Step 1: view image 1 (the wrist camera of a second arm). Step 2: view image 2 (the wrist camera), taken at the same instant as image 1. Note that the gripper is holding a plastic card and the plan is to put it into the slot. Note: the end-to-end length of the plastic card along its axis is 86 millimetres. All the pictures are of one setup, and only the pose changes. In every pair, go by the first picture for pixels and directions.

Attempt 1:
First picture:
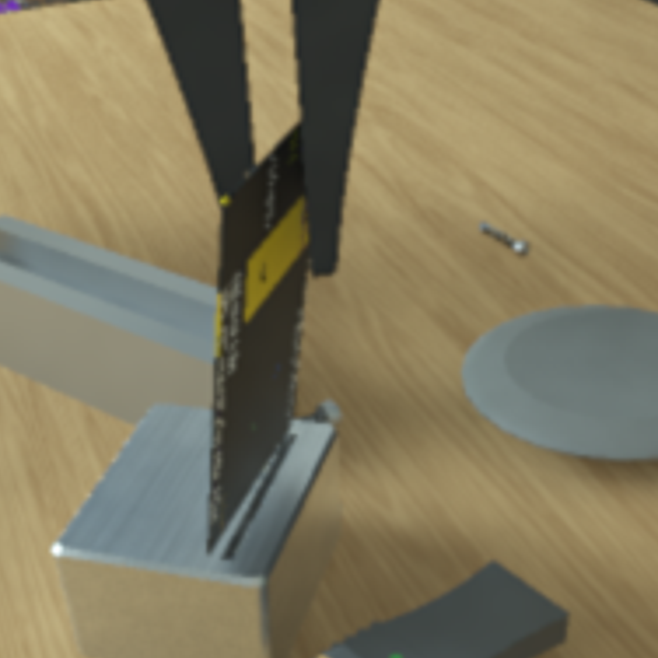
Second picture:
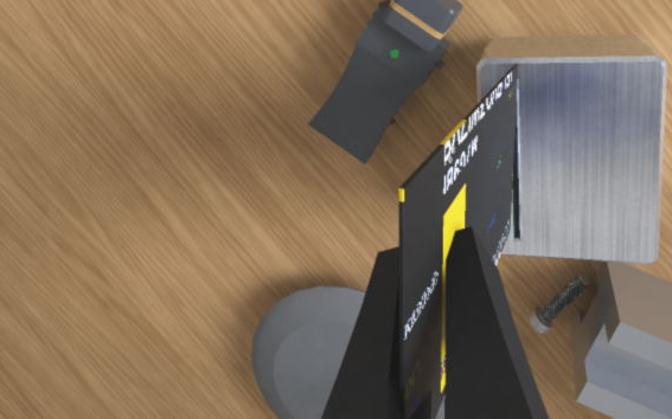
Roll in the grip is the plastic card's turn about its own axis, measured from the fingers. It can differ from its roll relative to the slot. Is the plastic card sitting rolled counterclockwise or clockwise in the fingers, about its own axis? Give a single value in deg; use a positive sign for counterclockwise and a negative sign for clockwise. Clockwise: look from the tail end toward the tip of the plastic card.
-23

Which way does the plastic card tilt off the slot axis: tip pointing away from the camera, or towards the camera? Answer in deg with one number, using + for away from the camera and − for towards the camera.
5

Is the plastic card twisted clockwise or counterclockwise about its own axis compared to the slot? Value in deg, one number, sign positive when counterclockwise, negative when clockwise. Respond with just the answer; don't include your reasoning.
-4

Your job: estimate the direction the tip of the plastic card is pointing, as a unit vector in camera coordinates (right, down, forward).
[-0.09, 0.68, 0.73]

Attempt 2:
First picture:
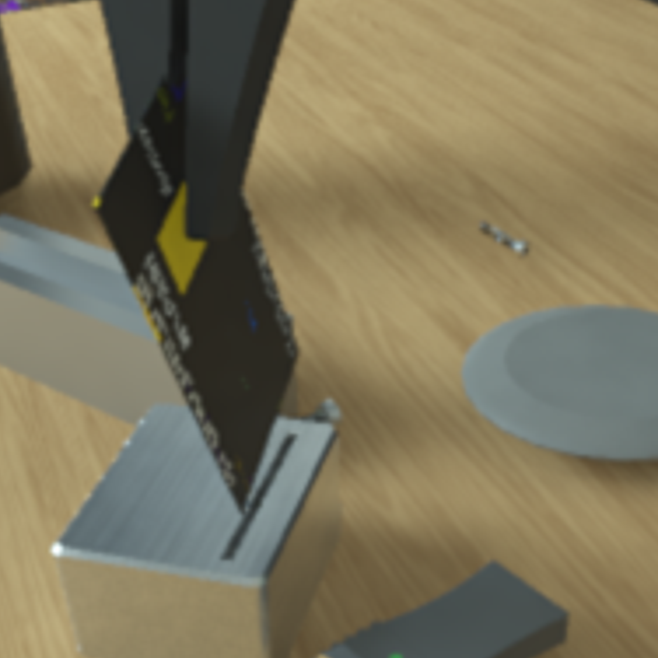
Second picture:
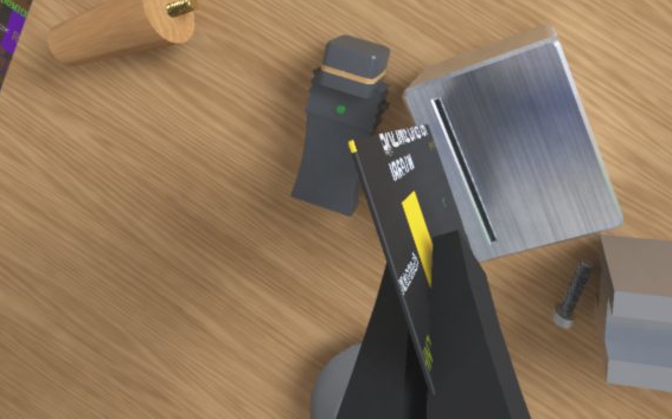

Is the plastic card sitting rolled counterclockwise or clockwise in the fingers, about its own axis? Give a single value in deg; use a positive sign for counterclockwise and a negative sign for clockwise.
1

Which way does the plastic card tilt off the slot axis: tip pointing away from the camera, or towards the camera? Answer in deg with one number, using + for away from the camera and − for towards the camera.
11

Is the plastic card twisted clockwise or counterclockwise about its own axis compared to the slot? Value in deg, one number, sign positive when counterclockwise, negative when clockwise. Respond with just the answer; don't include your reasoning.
0

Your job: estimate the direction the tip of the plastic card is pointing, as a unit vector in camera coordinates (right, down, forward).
[0.26, 0.56, 0.79]

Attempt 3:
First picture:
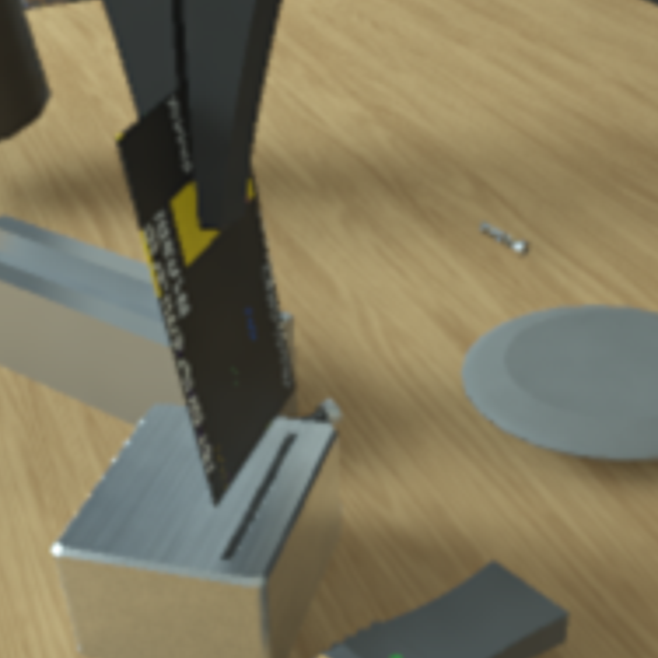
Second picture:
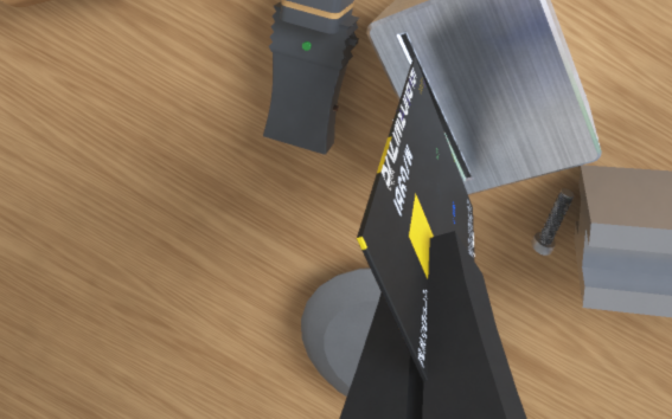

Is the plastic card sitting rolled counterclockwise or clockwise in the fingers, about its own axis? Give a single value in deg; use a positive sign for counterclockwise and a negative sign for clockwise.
-3

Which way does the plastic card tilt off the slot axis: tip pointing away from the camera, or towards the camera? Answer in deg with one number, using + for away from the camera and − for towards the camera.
-3

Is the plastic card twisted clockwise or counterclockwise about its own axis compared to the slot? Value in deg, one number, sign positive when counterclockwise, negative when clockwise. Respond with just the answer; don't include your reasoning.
-4

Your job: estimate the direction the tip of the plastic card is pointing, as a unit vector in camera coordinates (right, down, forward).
[0.17, 0.74, 0.65]

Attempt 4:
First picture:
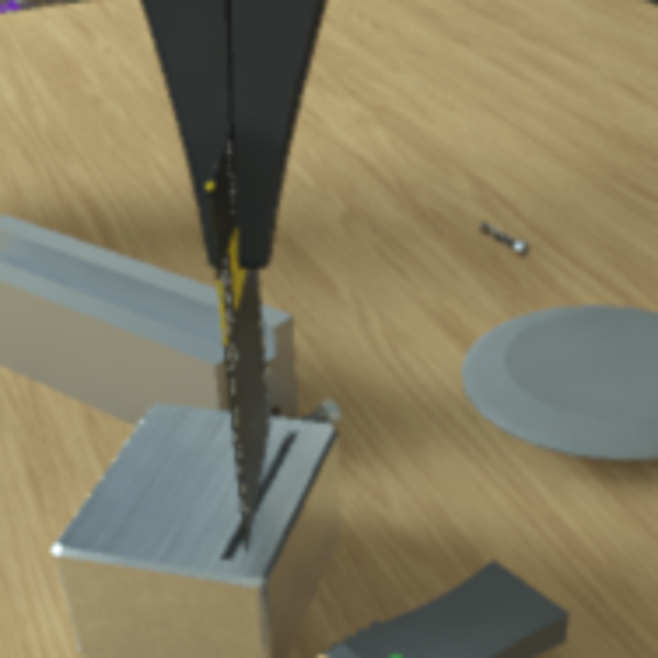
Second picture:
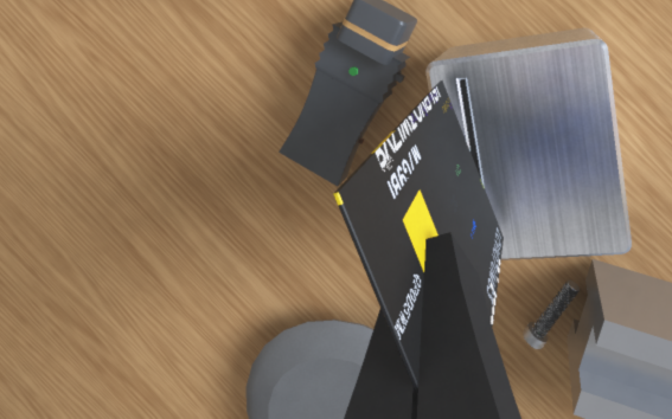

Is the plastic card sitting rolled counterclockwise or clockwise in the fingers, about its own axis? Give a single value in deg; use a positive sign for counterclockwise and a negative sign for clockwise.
0

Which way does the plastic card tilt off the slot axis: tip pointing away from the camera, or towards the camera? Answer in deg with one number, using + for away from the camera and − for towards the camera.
0

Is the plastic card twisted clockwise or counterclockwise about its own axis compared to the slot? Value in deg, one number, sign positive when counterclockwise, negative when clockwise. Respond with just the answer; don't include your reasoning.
12

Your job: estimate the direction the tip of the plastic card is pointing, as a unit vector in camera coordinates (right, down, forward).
[0.05, 0.73, 0.68]
